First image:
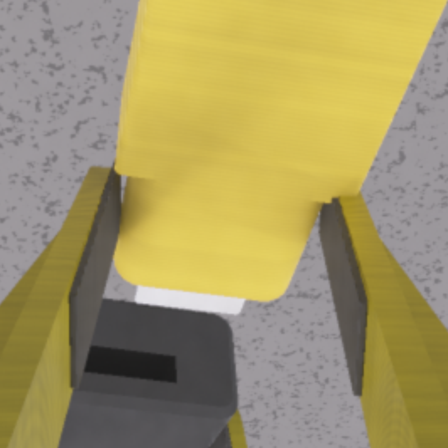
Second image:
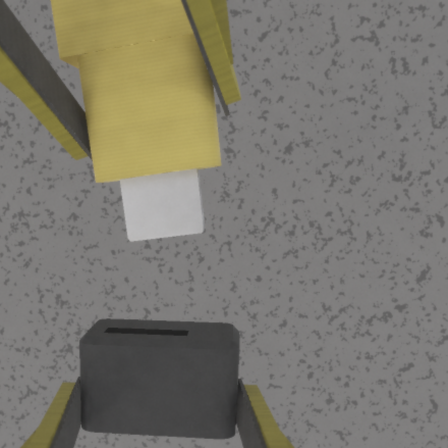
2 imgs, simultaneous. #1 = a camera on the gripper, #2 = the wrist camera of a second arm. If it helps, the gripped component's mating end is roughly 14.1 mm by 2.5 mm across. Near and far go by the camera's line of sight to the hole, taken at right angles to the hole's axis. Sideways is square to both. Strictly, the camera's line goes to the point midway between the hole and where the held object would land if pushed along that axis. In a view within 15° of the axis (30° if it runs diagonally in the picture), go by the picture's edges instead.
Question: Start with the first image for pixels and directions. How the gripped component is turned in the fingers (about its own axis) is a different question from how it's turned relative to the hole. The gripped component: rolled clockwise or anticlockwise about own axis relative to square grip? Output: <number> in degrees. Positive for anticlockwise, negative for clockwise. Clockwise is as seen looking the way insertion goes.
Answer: 1
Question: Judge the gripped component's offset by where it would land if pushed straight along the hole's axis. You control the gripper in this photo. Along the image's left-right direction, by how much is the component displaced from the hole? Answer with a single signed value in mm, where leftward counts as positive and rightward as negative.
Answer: -3 mm
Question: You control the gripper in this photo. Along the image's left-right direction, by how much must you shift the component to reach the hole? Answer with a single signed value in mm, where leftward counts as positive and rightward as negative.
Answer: +3 mm
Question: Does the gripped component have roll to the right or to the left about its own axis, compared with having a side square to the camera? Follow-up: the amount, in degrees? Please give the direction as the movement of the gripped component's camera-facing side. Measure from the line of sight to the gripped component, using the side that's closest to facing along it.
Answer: right, 13°
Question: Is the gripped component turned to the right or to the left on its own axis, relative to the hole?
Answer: left
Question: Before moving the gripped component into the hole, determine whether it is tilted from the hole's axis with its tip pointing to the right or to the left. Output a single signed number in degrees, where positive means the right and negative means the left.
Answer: 8
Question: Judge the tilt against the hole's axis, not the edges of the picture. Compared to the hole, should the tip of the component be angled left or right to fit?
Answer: Left.
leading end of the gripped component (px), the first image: [187, 301]
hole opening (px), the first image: [123, 362]
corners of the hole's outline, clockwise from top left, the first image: [69, 342], [175, 356], [176, 383], [68, 370]
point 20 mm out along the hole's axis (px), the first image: [165, 288]
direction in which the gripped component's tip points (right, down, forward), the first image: [-0.19, 0.67, 0.72]
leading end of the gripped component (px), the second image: [166, 236]
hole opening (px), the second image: [146, 331]
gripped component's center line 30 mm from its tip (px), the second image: [144, 60]
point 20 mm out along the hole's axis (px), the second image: [147, 225]
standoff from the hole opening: 18 mm
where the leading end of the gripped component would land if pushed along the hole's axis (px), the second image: [165, 332]
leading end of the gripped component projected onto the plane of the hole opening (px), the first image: [147, 367]
